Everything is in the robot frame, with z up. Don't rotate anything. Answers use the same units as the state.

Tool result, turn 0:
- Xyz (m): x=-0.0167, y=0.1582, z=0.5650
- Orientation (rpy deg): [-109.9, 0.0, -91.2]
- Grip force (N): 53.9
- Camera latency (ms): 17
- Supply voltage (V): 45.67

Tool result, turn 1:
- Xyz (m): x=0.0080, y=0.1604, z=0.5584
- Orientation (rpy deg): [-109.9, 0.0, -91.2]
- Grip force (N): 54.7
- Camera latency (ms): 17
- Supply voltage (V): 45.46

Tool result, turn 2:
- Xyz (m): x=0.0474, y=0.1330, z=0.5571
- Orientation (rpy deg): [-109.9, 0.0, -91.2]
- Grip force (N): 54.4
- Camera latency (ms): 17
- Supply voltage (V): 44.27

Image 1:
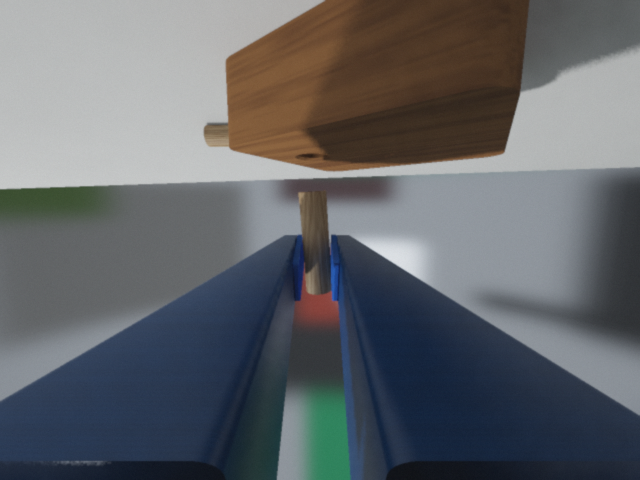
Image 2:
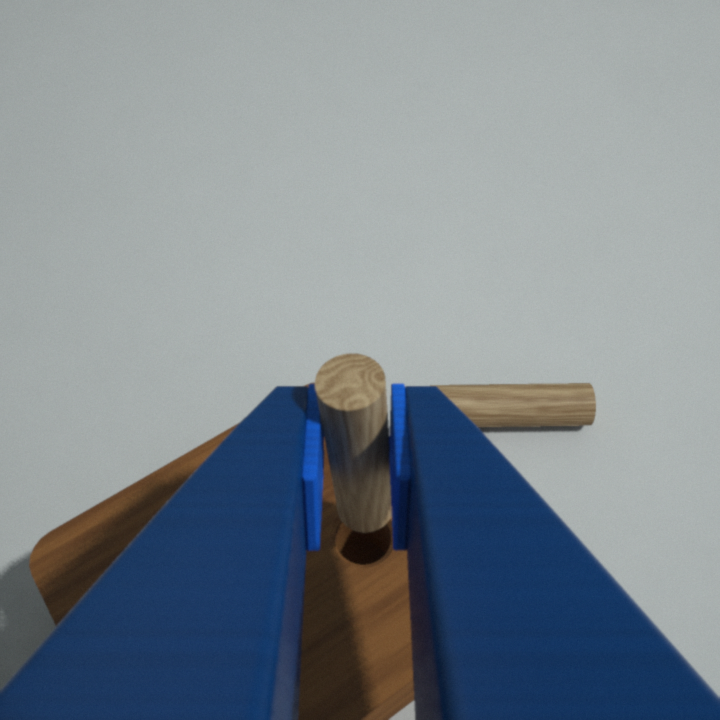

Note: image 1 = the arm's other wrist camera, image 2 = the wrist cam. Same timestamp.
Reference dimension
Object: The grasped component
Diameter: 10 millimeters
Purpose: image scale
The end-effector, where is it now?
x=0.0474, y=0.1330, z=0.5571

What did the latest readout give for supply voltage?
44.27 V

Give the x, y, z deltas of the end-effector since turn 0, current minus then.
x=0.0641, y=-0.0252, z=-0.0079
